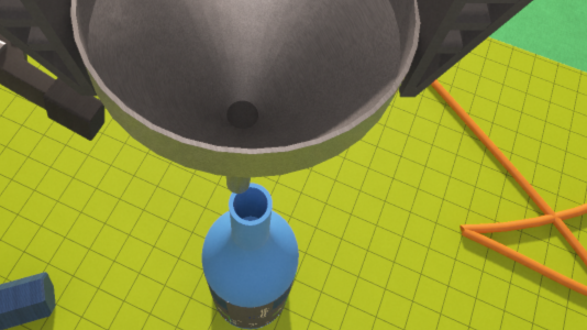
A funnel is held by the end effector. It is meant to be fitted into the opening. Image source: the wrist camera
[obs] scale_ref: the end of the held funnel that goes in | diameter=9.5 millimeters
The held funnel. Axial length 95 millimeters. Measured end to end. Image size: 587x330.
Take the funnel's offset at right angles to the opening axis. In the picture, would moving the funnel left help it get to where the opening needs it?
No
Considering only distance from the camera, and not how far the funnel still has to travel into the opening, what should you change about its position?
Move it closer to the camera
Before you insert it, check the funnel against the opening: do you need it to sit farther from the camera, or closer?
Closer
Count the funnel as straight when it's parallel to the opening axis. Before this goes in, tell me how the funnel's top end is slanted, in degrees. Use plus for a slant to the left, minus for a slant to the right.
-2.4°
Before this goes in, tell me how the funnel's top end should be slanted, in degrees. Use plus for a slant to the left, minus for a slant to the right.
+2.4°
